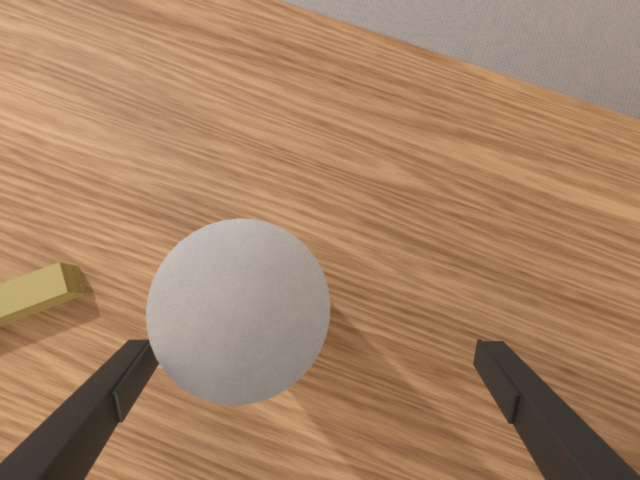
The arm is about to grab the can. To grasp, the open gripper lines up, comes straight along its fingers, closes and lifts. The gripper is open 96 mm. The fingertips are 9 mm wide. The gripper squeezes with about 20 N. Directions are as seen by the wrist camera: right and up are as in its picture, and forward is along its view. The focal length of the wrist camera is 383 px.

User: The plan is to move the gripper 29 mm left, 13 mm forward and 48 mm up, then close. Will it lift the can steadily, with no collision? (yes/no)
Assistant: no
